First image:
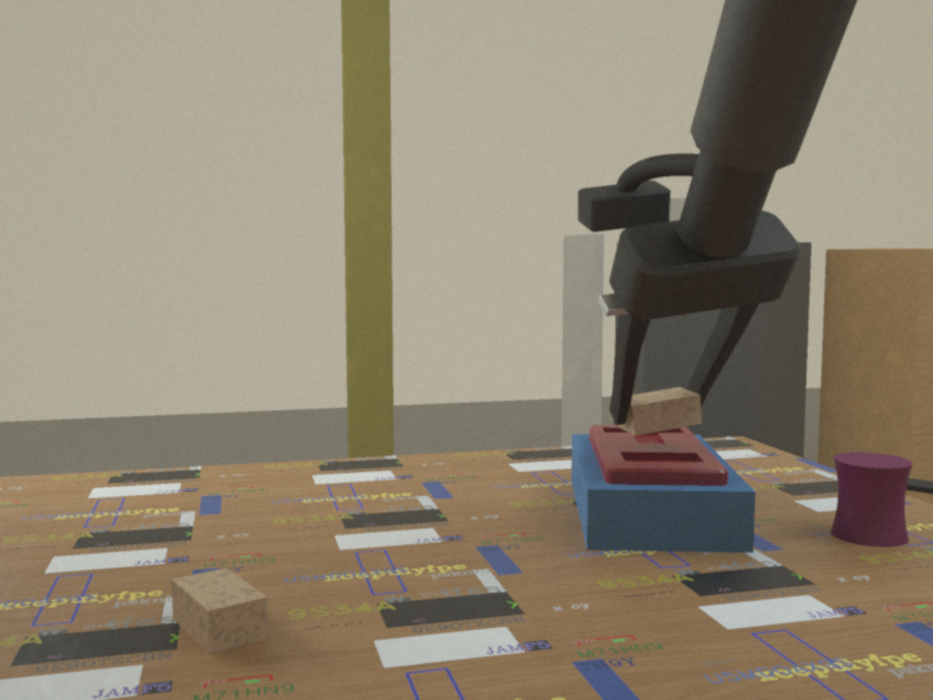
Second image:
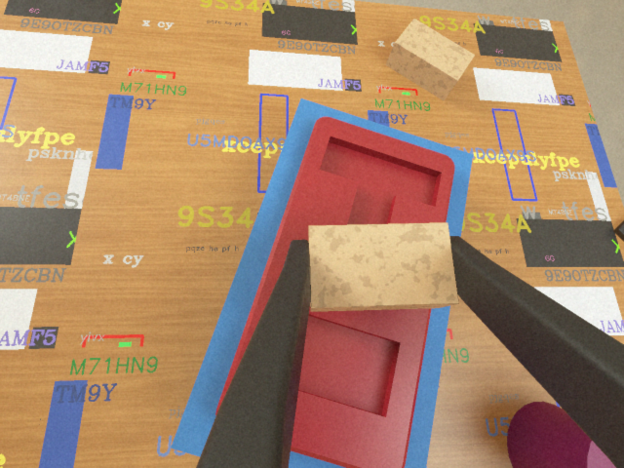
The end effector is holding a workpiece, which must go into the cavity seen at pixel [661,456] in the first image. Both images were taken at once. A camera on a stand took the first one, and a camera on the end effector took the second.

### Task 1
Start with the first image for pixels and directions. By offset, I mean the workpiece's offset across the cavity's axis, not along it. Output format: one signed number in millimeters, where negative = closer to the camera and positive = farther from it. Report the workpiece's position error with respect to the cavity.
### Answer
37.9
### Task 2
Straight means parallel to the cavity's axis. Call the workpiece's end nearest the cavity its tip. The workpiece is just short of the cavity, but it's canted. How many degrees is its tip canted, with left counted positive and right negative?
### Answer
-5°
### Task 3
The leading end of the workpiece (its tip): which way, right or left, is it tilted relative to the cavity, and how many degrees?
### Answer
Right, 5°
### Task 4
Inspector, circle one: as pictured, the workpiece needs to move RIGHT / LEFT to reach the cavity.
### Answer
Right
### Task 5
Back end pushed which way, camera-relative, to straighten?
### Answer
Away from the camera.
